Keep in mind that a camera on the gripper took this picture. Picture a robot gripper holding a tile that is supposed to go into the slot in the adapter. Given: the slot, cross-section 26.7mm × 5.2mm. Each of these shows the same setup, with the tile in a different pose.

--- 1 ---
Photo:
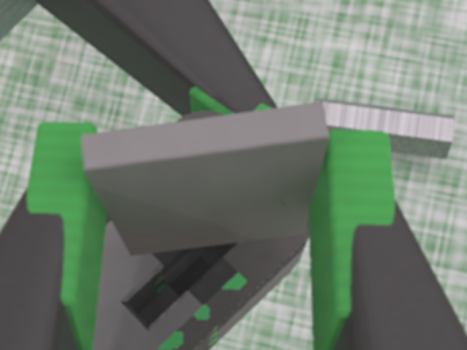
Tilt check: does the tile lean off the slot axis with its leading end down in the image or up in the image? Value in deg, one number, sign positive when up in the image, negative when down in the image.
0
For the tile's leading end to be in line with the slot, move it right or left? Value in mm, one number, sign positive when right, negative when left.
-2.2
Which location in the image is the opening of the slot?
(201, 253)
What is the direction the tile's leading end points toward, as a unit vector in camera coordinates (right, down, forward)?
[0.12, 0.26, 0.96]

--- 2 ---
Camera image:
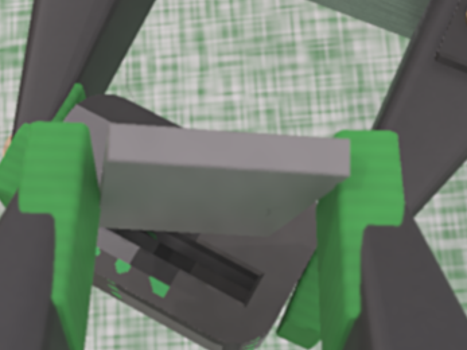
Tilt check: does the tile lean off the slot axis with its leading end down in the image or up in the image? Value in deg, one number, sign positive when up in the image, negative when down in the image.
+5
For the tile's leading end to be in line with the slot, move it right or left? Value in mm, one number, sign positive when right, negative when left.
-1.2
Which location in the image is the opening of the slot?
(177, 248)
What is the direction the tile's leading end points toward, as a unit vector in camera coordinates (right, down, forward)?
[-0.08, 0.17, 0.98]

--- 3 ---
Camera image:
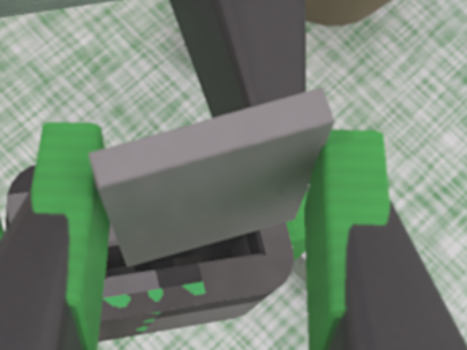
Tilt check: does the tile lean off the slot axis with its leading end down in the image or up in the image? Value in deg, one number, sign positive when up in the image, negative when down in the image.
+4
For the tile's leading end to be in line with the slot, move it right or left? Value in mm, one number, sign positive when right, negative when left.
-0.1
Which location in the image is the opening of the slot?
(183, 249)
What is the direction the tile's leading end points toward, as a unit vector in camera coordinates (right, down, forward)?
[0.06, 0.25, 0.97]

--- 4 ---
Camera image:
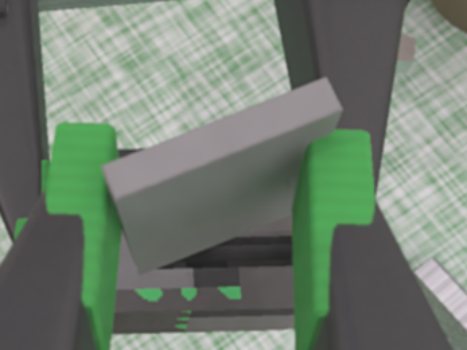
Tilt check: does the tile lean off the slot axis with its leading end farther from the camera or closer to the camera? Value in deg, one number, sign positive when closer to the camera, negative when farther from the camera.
-4
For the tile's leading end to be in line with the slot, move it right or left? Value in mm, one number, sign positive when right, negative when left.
+2.6
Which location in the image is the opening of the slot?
(225, 251)
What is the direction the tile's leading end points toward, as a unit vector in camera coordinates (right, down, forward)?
[0.06, 0.25, 0.97]
